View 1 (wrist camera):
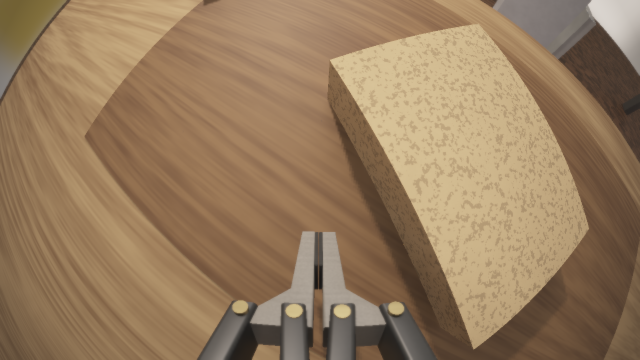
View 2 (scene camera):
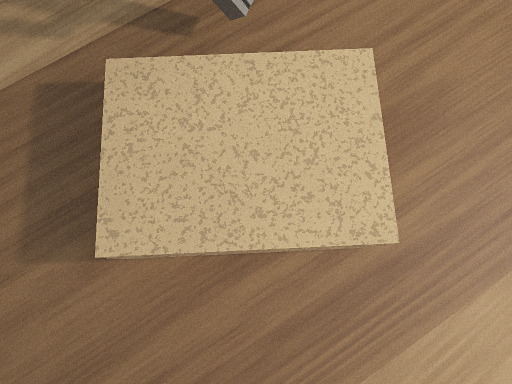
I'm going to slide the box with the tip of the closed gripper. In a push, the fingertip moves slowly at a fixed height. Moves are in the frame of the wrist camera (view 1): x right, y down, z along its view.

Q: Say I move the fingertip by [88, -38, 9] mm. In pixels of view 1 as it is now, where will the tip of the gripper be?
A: [489, 158]

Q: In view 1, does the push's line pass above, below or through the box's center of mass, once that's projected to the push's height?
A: Through it

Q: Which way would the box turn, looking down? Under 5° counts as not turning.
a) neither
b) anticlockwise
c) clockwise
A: a
